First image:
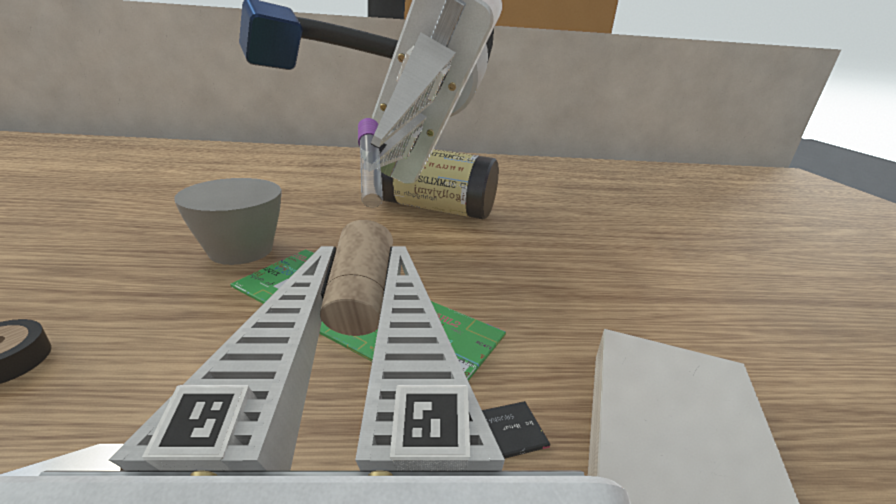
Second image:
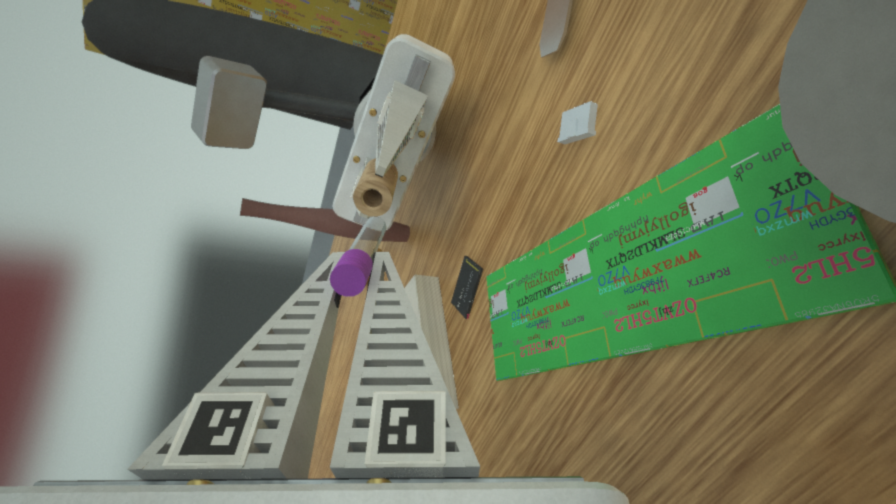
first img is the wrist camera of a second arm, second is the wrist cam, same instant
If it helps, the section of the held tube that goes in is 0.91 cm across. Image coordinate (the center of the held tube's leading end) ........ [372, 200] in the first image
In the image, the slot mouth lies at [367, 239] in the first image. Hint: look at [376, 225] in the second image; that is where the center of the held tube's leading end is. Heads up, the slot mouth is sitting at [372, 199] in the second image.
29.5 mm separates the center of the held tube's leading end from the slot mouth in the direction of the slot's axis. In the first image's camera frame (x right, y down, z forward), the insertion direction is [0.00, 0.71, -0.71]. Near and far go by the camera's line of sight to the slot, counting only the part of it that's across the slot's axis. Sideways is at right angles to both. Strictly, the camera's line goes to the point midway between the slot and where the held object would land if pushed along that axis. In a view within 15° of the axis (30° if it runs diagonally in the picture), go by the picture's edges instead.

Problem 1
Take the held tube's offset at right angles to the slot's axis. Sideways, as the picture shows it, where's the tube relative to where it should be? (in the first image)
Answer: Too far left
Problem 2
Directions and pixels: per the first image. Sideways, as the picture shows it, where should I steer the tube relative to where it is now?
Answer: Further right
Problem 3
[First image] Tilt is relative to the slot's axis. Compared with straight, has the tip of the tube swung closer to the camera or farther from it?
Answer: farther
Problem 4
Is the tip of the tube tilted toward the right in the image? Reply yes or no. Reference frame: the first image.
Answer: yes
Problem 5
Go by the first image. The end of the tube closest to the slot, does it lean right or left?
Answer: It leans right.
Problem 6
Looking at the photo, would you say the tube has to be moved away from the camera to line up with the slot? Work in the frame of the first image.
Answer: No
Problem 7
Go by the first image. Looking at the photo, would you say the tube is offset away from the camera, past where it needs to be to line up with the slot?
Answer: Yes
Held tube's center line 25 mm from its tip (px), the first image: [370, 164]
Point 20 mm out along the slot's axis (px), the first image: [373, 205]
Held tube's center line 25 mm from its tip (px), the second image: [365, 245]
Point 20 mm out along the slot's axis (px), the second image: [366, 216]
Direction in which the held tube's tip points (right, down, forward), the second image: [-0.01, -0.36, 0.93]
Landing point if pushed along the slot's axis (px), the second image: [384, 198]
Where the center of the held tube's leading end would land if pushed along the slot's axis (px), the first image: [362, 249]
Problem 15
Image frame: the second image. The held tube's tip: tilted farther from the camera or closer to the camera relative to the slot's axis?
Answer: Farther
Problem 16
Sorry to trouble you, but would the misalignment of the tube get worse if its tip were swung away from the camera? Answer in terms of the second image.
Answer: Yes
